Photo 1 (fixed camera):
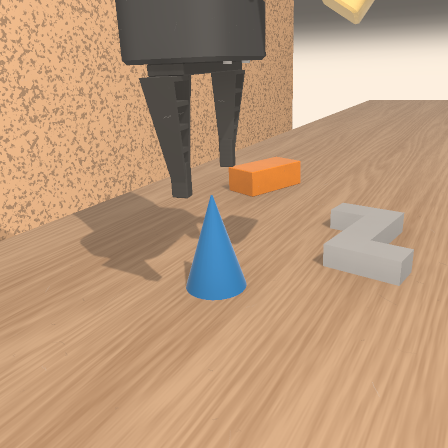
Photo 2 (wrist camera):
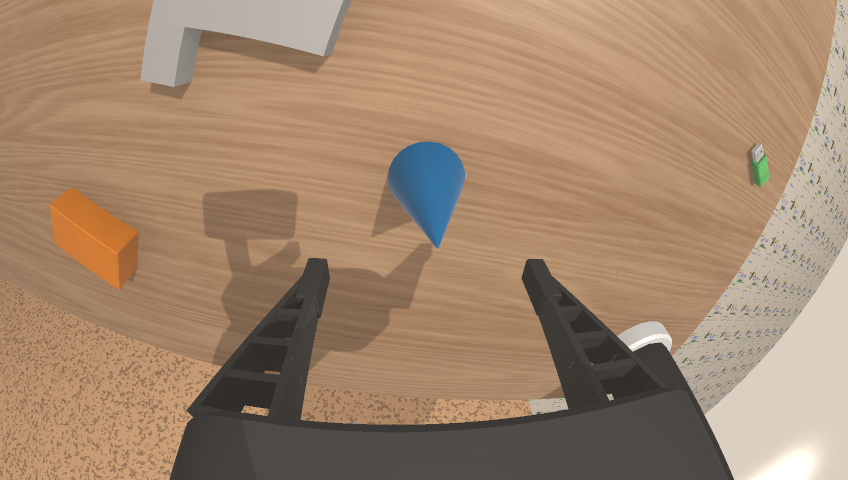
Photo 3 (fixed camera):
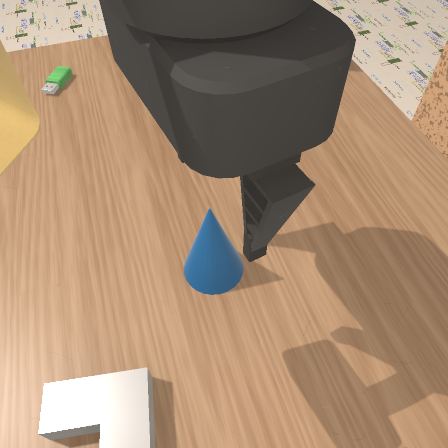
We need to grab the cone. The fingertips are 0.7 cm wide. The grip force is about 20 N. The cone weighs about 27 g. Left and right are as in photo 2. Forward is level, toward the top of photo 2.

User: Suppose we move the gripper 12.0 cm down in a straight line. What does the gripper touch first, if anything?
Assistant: The table
